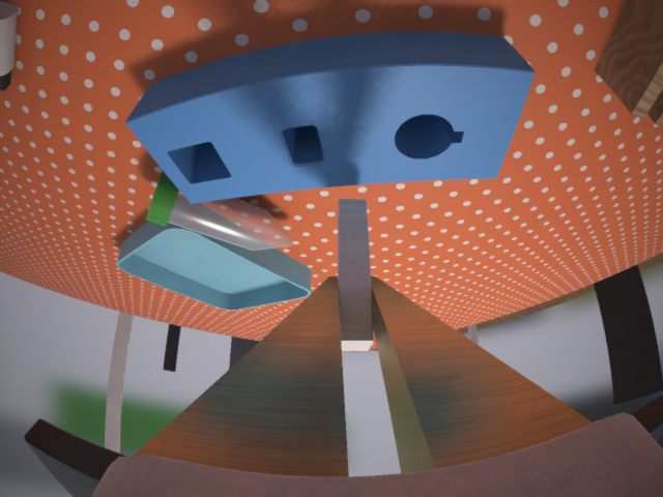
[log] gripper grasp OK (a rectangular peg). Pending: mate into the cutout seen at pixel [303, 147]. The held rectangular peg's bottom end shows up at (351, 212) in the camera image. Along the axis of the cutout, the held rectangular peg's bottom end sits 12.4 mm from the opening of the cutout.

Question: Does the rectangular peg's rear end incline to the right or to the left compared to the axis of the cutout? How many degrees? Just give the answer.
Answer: Left, 1 deg

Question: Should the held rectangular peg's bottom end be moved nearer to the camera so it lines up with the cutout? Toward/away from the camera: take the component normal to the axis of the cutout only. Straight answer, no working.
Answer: Yes

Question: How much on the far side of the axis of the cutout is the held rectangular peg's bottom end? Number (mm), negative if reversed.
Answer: 26.0

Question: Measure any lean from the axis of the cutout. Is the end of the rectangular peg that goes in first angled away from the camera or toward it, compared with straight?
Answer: away

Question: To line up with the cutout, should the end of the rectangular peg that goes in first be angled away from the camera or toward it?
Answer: toward

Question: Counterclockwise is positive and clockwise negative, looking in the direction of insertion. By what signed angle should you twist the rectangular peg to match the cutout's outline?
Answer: +8°
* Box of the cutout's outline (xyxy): [280, 126, 324, 166]
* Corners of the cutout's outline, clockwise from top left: (280, 131), (316, 126), (324, 162), (293, 166)
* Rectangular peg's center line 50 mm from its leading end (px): (354, 327)
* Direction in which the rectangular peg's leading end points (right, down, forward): [0.01, -0.86, 0.50]
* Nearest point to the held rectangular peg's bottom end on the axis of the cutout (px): (301, 171)
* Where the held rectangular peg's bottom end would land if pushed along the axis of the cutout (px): (350, 189)
